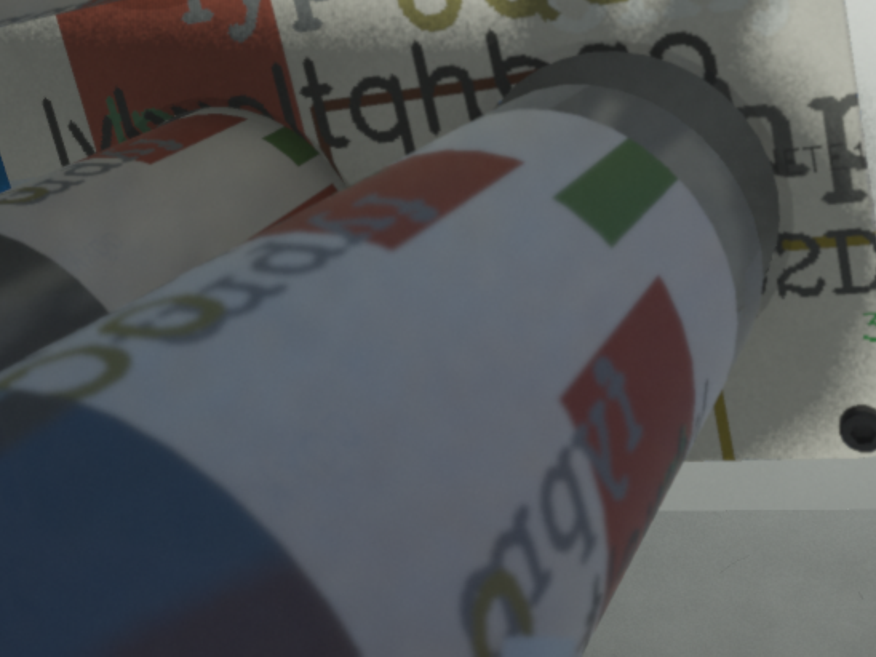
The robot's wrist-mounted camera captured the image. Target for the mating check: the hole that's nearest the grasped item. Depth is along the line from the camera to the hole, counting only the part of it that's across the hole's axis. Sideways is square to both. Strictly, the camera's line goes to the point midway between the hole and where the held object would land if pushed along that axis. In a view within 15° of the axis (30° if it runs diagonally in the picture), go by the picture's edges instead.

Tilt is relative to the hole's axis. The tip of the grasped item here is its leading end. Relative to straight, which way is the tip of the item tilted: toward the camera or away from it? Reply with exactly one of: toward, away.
toward

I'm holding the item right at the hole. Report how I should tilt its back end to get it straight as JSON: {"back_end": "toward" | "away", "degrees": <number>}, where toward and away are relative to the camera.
{"back_end": "toward", "degrees": 5}

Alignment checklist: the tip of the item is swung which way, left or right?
right
